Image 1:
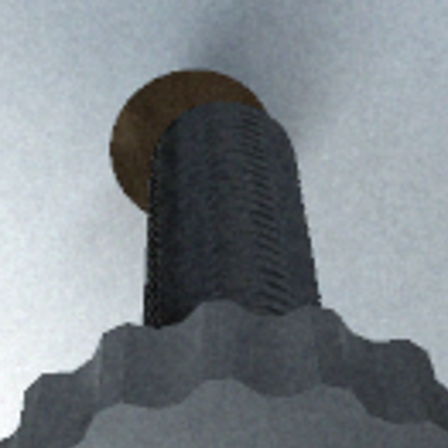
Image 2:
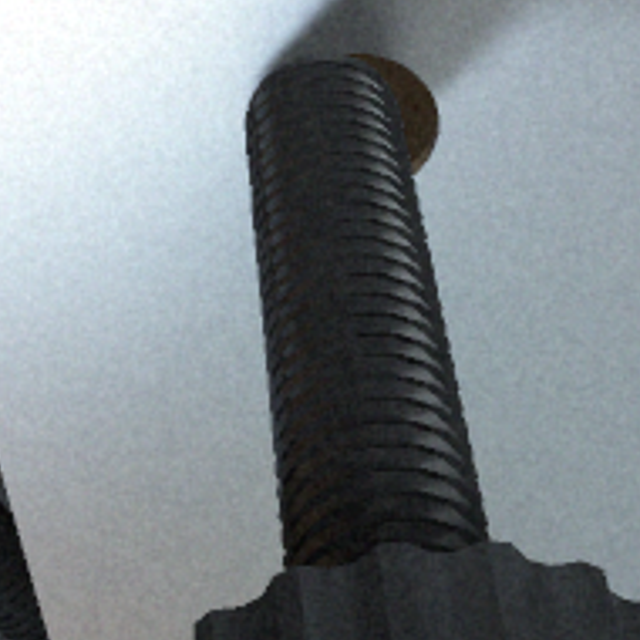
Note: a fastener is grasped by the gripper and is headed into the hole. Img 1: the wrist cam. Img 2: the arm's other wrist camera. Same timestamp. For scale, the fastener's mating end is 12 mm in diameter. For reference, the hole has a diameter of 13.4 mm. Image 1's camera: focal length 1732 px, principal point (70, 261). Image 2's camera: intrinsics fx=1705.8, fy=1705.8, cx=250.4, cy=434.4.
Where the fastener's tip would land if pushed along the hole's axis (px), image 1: (221, 164)
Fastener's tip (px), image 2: (320, 117)
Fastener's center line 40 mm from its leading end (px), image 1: (236, 396)
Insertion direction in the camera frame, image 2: [0.01, -0.71, 0.71]
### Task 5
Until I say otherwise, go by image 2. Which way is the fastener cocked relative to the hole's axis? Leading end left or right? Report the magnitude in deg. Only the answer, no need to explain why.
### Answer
Left, 4°
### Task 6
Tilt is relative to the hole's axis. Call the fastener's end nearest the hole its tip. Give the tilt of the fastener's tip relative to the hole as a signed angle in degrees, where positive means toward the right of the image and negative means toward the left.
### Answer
-4°
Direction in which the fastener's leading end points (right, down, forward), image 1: [0.06, -0.40, 0.92]
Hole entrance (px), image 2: (352, 128)
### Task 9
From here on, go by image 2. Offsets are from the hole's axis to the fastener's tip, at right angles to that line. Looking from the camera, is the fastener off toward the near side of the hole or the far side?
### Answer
Near side
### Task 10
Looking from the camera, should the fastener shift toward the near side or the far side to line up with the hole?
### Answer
Far side
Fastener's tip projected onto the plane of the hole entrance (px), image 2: (320, 113)
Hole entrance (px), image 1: (192, 148)
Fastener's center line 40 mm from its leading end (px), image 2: (377, 491)
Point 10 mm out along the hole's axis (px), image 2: (356, 208)
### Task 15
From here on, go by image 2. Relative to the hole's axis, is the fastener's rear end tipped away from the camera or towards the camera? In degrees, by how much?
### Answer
Towards, 1°
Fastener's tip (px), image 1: (222, 167)
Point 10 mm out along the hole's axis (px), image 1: (201, 189)
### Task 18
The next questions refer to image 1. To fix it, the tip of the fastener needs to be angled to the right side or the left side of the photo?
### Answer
It needs to be angled to the left side.
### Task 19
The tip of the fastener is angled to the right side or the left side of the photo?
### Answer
It is angled to the right side.
